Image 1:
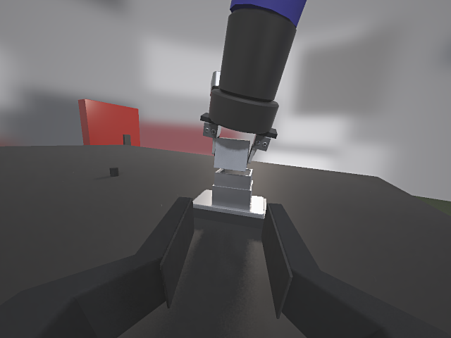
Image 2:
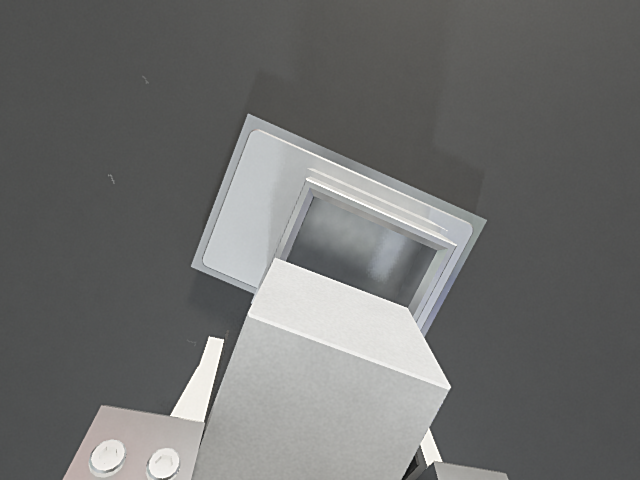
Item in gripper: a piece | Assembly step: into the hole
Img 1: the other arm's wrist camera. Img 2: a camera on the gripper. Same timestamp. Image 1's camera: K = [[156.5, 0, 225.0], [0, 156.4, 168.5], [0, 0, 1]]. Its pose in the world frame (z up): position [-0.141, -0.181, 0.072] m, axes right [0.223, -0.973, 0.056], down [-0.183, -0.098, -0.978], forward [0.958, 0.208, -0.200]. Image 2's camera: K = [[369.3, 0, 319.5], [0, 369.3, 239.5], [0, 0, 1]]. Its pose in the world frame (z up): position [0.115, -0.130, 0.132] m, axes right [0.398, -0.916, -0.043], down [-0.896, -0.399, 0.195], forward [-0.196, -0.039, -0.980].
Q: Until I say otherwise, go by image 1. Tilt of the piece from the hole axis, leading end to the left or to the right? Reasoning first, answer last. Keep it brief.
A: Leading end at (231, 166)
30 mm back along its center line: (234, 144)
If it were straight, that would be at (233, 144)
The difference has a component of 0.8 px to the right
At about 0.75 px/mm, that's 0.8 / 0.75 = 1.1 mm
Its rear end leans asin(1.1 / 30) = 2° that way, so its leading end points to the left
Answer: Left
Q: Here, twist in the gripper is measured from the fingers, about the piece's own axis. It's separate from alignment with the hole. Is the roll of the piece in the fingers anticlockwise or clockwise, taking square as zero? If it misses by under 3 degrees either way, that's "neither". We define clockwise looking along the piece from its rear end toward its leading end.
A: Clockwise
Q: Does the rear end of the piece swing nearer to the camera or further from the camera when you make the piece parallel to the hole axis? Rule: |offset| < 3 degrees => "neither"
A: neither
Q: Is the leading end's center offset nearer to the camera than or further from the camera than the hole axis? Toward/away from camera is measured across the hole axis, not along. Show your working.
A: Image 1: leading end at (231, 166), hole at (235, 170)
Image 2: leading end at (316, 343), hole at (348, 284)
Let g be the gap along the axis, d the offset away from image 1's camera, and s the offset to the right in image 1
s ≈ -5.3 mm
In image 1 it looks 4.9 mm out along the axis: 0.98 g + 0.21 d = 4.9
In image 2 it looks 16.0 mm out along the axis: 0.31 g - 0.89 d + 0.33 s = 16.0
Solving: g = 8.6 mm, d = -16.9 mm
Answer: Nearer
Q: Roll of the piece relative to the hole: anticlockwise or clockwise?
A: Anticlockwise
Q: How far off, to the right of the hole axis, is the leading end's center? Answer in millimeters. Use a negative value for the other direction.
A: -5.3
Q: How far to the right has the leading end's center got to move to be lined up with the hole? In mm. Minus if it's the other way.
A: 5.3
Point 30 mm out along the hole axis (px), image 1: (236, 150)
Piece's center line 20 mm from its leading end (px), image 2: (314, 384)
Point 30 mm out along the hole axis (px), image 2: (352, 326)
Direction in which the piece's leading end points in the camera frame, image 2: [0.01, -0.22, 0.98]
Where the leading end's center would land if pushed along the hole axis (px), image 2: (317, 330)
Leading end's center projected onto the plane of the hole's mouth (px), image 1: (231, 172)
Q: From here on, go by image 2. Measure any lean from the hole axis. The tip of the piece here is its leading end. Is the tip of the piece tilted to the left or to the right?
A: The tip is tilted to the left.
